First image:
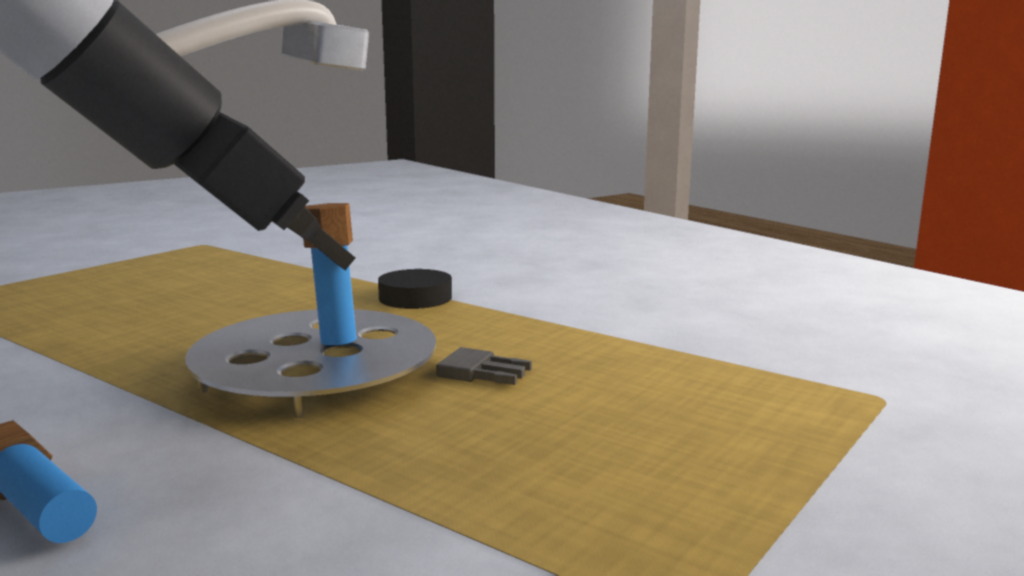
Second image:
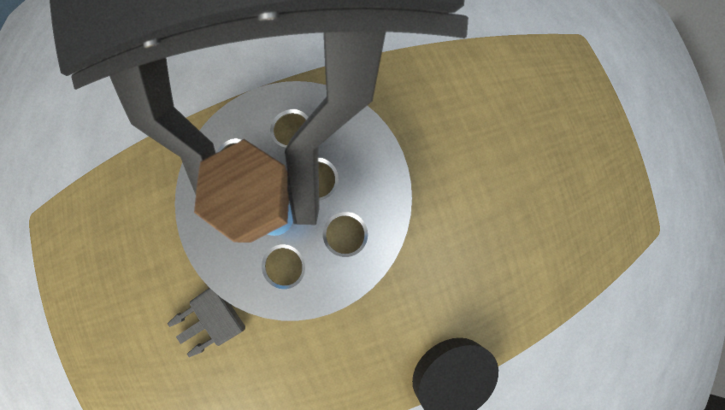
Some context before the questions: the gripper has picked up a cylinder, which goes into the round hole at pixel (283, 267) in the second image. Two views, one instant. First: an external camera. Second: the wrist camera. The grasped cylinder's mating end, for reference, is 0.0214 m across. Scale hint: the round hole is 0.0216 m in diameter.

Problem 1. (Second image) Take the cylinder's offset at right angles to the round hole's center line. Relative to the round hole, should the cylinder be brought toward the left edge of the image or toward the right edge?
It should be brought toward the right edge.
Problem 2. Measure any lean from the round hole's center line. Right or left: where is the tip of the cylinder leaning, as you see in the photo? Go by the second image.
left
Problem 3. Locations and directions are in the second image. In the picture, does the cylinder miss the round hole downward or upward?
It misses upward in the picture.
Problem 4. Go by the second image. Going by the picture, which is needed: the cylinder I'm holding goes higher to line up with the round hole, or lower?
lower
